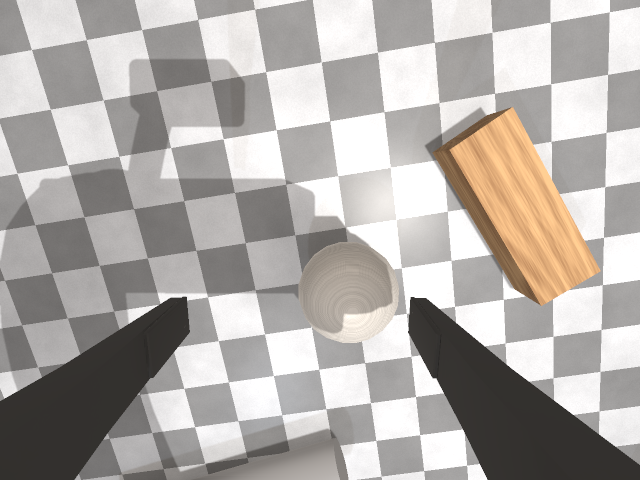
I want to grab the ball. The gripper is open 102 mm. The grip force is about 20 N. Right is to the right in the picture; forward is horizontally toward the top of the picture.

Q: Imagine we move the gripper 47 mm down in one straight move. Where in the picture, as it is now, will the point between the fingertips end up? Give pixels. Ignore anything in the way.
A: (303, 280)

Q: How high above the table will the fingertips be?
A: 34 mm

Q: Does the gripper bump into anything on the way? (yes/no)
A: yes
